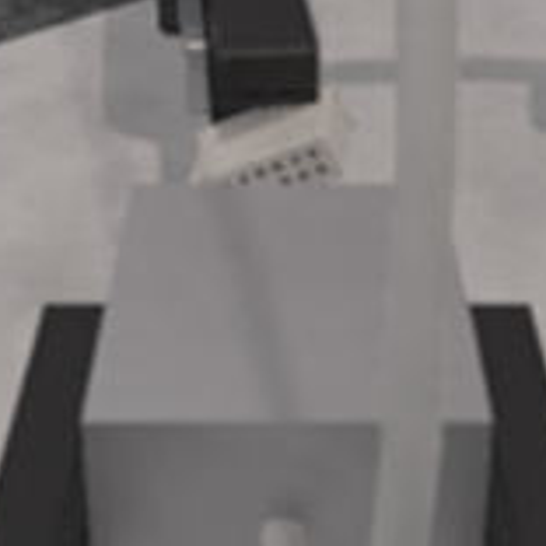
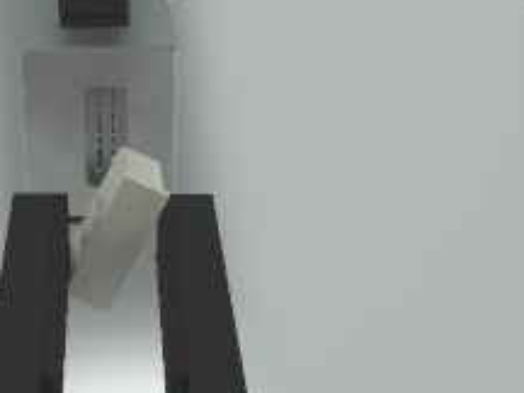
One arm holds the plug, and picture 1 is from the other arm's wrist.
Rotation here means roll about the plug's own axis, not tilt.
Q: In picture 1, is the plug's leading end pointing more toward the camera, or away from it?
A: toward
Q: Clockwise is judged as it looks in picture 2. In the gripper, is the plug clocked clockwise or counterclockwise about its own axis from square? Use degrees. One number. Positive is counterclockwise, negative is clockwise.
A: -26
